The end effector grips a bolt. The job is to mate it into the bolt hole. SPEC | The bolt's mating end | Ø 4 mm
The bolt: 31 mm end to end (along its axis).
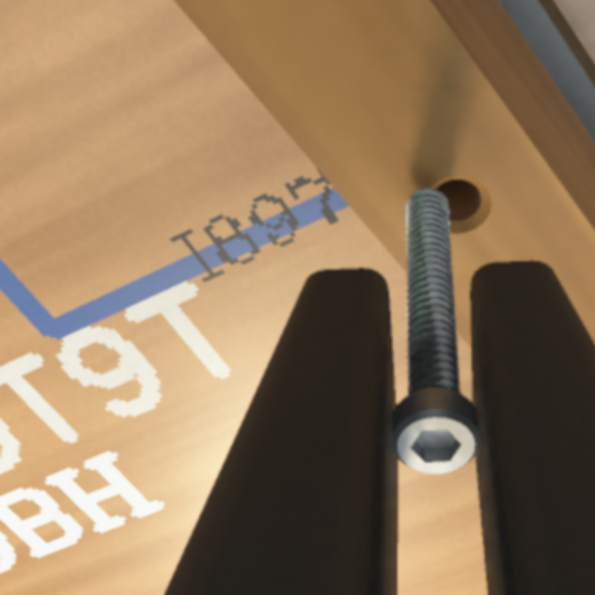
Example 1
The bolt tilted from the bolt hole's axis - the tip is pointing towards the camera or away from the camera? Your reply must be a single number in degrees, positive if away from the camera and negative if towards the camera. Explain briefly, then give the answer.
Tip at x=427, y=205
30 mm back along its center line: x=435, y=432
If it were straight, that would be at x=436, y=435
The difference has a component of 2.7 px towards the camera
At about 10.27 px/mm, that's 2.7 / 10.27 = 0.3 mm
Its tail end leans asin(0.3 / 30) = 1° that way, so its tip points away from the camera
So: 1
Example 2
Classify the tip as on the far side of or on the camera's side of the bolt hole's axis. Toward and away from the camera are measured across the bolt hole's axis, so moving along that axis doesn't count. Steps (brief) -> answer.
Tip at x=427, y=205, bolt hole at x=456, y=205
Gap along the axis ≈ 1.6 mm
Pushed straight in, it lands at x=426, y=195
Its miss has a component of 11.4 px towards the camera
Scale that way ≈ 9.09 px/mm
Offset = 11.4 / 9.09 = 1.3 mm
So: Camera's side
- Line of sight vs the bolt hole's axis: 33 deg
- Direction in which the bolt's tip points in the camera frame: [0.01, -0.59, 0.81]
